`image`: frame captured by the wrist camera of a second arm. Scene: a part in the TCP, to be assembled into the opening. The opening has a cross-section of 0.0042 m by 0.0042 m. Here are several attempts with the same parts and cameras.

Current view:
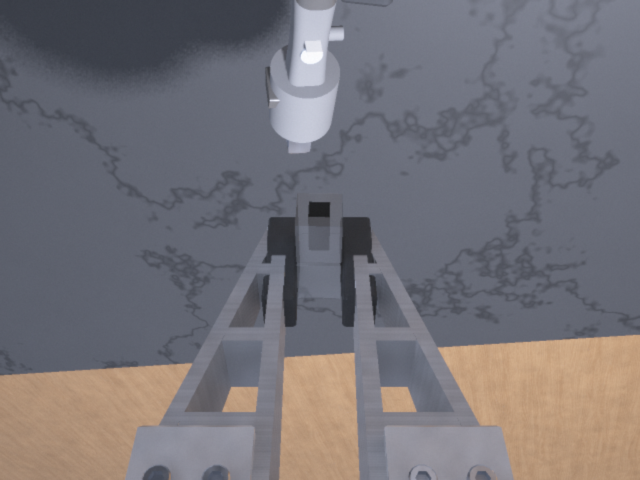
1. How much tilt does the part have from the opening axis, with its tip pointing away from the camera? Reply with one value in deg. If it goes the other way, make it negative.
17
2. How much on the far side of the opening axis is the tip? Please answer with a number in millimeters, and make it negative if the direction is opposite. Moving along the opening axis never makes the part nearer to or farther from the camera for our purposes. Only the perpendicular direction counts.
5.5
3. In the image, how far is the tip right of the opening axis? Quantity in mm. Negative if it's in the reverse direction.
-4.0

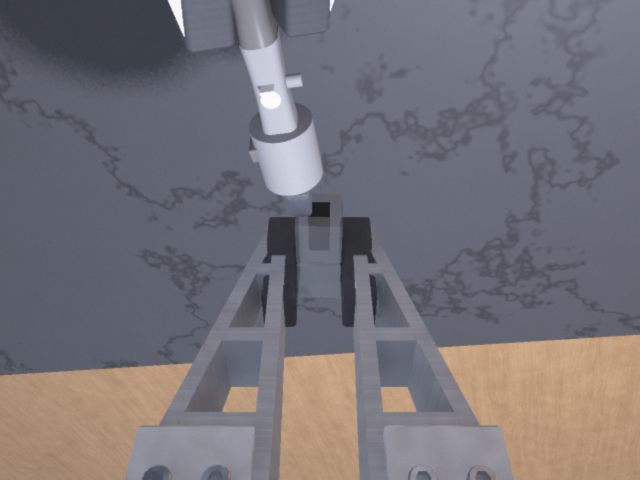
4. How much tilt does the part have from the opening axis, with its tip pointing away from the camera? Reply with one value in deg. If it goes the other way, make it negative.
-1
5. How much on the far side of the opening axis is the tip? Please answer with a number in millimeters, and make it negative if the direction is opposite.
-0.9
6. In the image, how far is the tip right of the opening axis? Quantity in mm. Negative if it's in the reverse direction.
-3.2

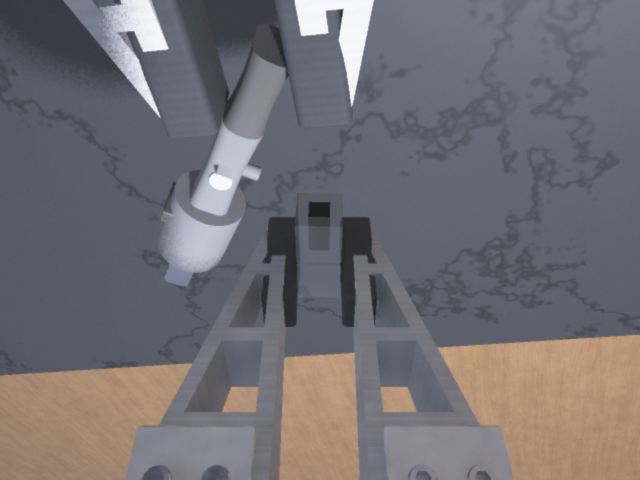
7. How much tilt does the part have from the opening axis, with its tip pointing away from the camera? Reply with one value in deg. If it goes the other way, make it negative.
5
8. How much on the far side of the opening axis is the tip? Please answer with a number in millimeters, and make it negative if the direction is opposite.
-13.1
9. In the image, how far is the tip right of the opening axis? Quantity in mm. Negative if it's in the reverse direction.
-27.5

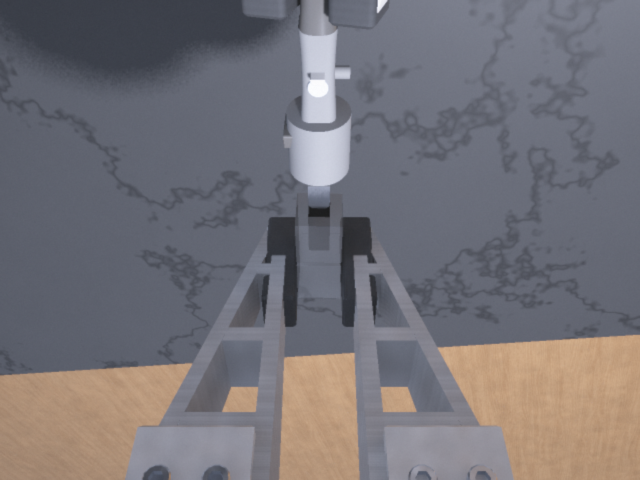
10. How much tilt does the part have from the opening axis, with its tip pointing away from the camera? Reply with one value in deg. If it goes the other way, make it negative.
0
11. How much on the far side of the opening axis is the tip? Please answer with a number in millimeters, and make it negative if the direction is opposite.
0.0
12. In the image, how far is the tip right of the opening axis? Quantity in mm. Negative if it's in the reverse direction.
0.0

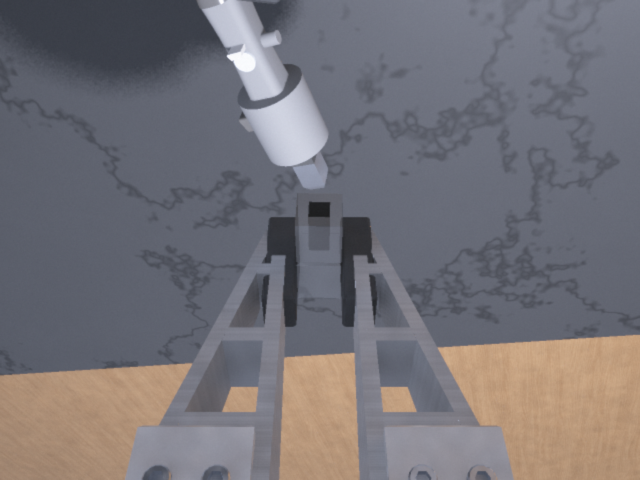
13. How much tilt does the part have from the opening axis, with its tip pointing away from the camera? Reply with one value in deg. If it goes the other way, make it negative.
-1
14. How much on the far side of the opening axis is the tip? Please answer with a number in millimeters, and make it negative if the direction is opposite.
-3.4
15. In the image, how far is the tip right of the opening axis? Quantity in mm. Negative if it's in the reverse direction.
-0.1

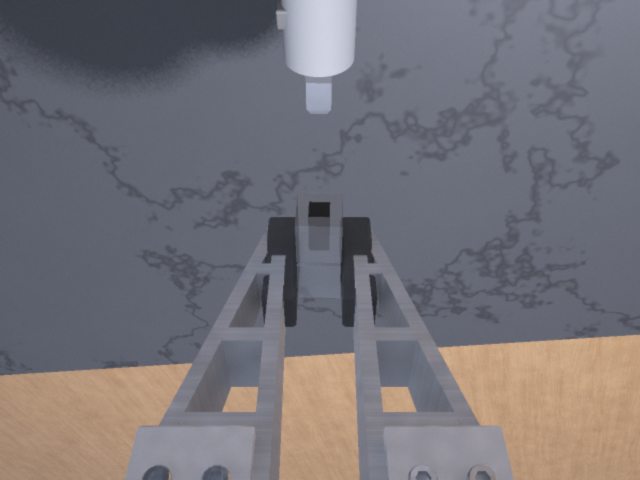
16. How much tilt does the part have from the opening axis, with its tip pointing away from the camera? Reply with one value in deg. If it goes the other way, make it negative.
0
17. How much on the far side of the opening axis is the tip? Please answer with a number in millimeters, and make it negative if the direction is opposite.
0.0
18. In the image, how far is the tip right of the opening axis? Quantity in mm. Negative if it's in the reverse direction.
0.0

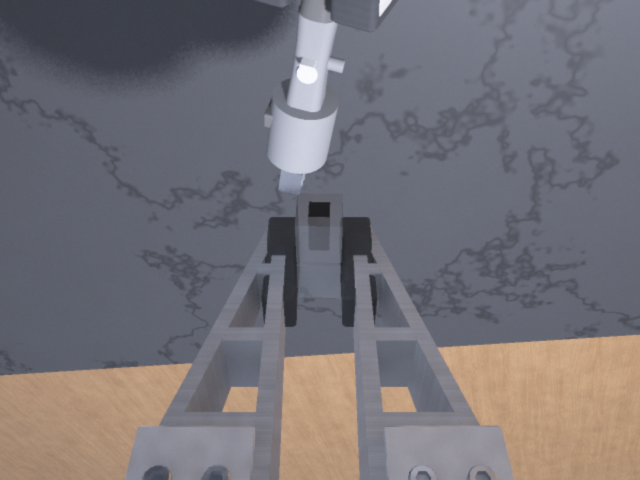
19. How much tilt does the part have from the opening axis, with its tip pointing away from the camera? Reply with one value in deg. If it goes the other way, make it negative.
3
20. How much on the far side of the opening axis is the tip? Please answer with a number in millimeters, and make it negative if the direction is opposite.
0.8
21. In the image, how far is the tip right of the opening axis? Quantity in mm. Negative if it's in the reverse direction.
-5.4

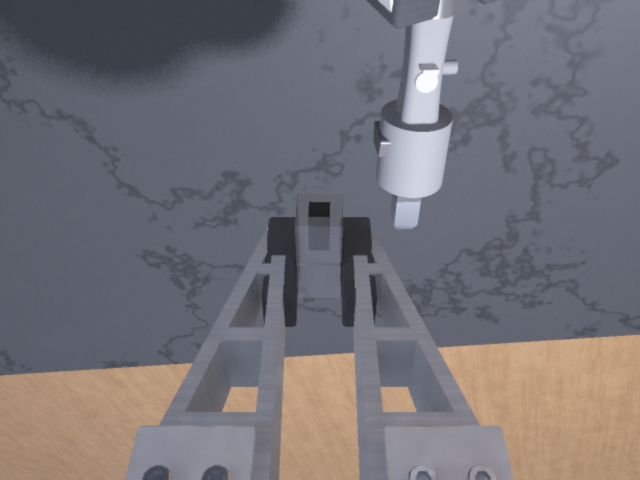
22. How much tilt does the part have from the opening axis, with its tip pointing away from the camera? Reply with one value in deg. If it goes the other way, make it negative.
-8
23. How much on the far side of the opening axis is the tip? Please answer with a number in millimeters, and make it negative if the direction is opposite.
-8.7
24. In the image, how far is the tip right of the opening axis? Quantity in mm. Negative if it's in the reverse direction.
15.6
